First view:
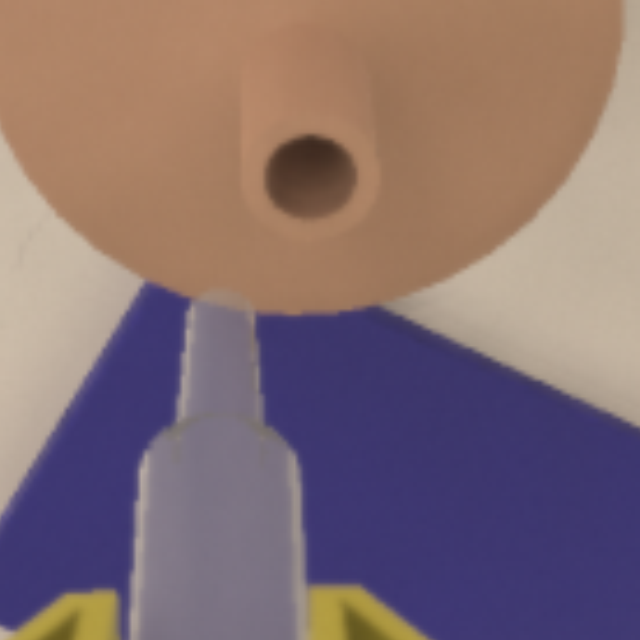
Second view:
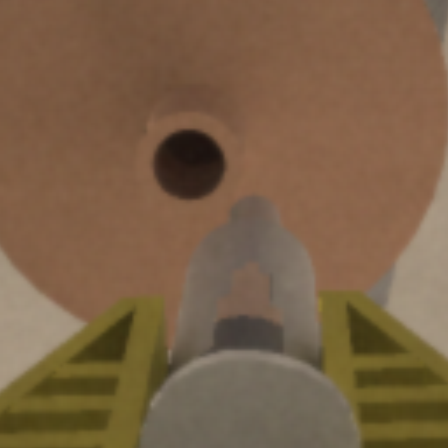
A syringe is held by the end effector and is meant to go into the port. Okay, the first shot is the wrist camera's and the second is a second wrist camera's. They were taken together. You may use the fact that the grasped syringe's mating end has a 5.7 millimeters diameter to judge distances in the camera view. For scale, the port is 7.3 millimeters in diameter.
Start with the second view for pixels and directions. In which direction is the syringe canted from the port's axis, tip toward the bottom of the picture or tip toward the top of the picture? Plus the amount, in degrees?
0°
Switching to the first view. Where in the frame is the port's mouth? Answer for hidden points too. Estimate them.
(310, 178)
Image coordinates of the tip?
(221, 318)
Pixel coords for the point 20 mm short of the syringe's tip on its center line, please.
(219, 477)
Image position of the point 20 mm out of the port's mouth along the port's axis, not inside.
(318, 302)
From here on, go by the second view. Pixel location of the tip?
(254, 220)
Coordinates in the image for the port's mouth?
(189, 165)
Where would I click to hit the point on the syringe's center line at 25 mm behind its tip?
(249, 297)
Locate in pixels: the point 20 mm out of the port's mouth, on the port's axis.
(178, 209)
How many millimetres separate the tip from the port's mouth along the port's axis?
23 mm
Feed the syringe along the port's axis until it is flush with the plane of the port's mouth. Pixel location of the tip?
(257, 168)
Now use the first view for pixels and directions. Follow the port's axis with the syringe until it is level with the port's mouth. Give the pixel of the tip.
(222, 174)
